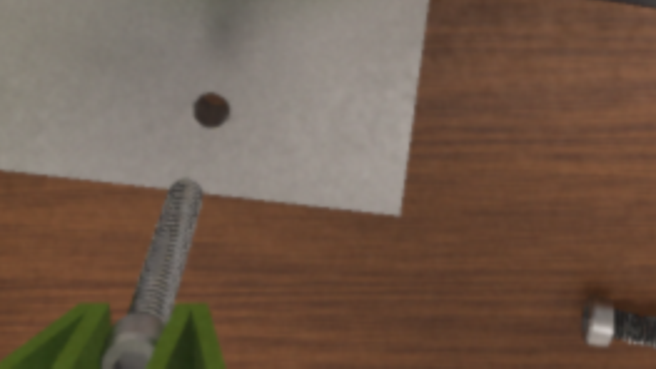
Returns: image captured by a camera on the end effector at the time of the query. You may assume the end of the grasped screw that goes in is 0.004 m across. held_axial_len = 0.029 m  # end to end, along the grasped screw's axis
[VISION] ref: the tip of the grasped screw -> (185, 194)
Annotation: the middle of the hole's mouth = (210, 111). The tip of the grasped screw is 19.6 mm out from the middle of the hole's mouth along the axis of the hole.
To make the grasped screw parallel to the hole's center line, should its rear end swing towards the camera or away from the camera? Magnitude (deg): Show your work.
If it were straight, the grasped screw would be seen about 30° from end-on
It's seen about 30° from end-on
Its rear end leans 30 - 30 = 0°
So: 0°
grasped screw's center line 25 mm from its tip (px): (142, 337)
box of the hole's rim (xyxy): [192, 94, 228, 129]
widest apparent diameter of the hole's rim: 36 px
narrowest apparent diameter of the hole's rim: 35 px
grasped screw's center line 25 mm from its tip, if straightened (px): (142, 337)
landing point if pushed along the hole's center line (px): (210, 112)
